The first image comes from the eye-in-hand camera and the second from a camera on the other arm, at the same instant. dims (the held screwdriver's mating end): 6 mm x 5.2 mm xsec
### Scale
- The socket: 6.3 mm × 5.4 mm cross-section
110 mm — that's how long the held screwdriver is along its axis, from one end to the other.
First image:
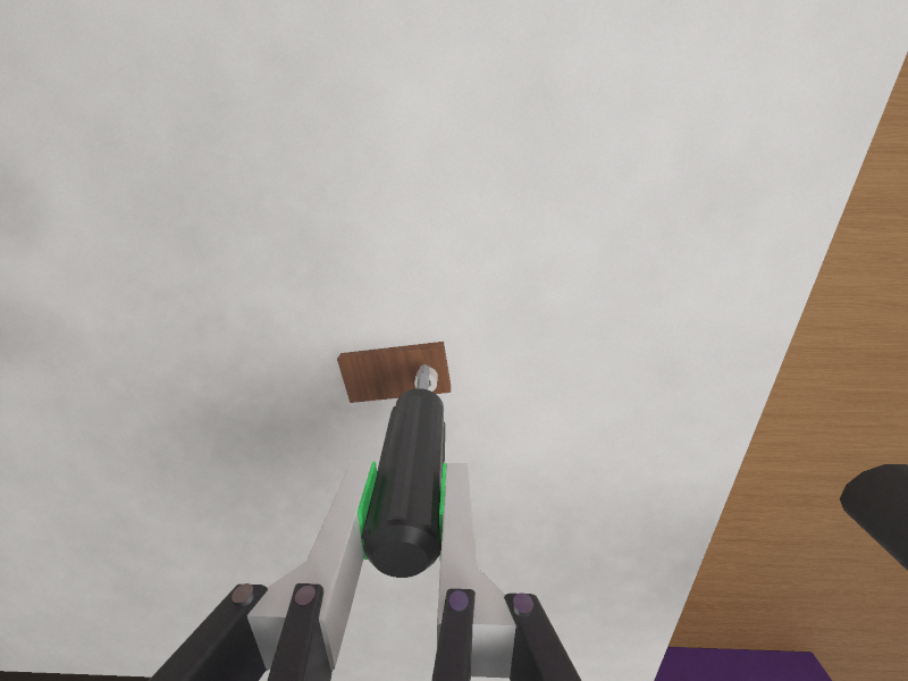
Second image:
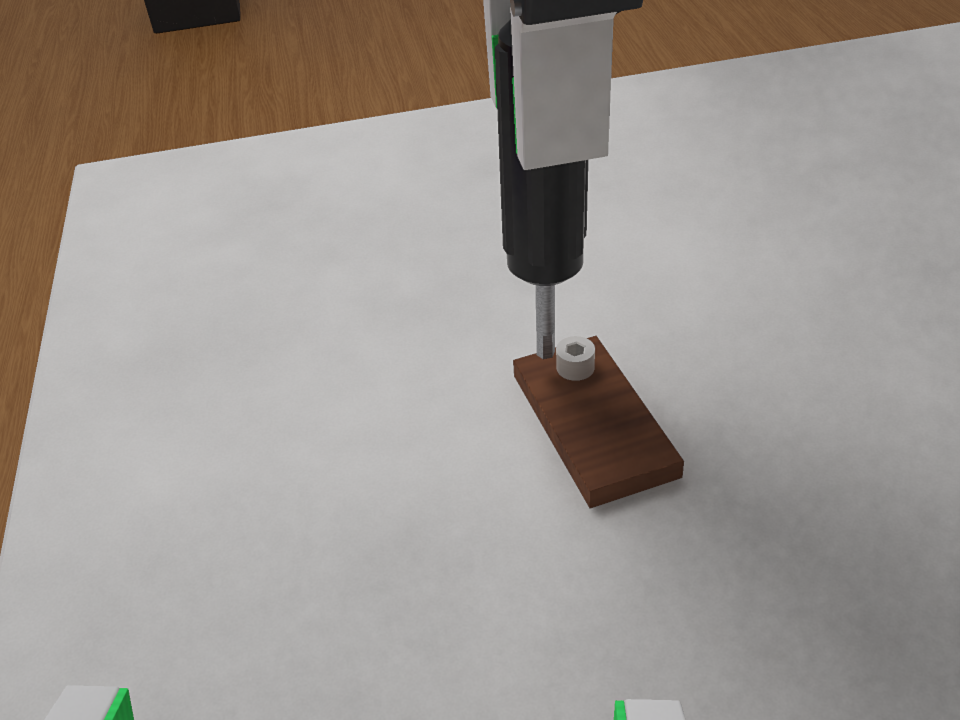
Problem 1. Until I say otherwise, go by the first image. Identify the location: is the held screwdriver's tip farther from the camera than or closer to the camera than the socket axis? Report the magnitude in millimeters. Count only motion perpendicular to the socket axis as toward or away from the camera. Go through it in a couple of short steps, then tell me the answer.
The first image: tip at [425, 368], socket at [425, 383]
The second image: tip at [545, 354], socket at [575, 348]
Let g be the gap along the axis, d the offset away from the first image's camera, and s the offset to the right in the first image
s ≈ -2.0 mm
In the first image it looks -8.1 mm out along the axis: 0.53 g + 0.84 d + 0.01 s = -8.1
In the second image it looks -1.7 mm out along the axis: 0.74 g + 0.06 d + 0.67 s = -1.7
Solving: g = 0.3 mm, d = -9.8 mm
=> 9.8 mm closer
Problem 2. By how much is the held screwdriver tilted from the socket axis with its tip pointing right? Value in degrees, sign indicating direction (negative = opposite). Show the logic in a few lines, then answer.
Tip at [425, 368]
50 mm back along its center line: [417, 428]
If it were straight, that would be at [414, 425]
The difference has a component of 3.7 px right
At about 2.3 px/mm, that's 3.7 / 2.3 = 1.6 mm
Its tail end leans asin(1.6 / 50) = 2° that way, so its tip points left
=> -2
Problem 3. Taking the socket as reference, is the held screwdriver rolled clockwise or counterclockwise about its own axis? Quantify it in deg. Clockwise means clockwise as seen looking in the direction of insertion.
8 degrees clockwise
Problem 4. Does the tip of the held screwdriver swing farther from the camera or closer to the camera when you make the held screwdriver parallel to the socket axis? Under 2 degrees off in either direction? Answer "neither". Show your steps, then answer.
Tip at [425, 368]
50 mm back along its center line: [417, 428]
If it were straight, that would be at [414, 425]
The difference has a component of 1.9 px farther from the camera
At about 1.85 px/mm, that's 1.9 / 1.85 = 1.0 mm
Its tail end leans asin(1.0 / 50) = 1° that way, so its tip points closer to the camera
=> neither
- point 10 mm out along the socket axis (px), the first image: [424, 393]
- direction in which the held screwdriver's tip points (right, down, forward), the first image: [0.00, -0.44, 0.90]
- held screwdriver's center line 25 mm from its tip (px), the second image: [545, 291]
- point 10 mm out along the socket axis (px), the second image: [575, 325]
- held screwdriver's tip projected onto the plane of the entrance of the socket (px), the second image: [545, 354]
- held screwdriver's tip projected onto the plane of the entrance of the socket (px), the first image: [425, 368]
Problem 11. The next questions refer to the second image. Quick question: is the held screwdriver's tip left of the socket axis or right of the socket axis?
left
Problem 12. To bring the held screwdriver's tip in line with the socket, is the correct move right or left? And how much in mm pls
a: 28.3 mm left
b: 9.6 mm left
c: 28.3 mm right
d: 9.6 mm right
d
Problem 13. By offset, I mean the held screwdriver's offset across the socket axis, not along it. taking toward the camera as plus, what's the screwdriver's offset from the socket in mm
+2.6 mm
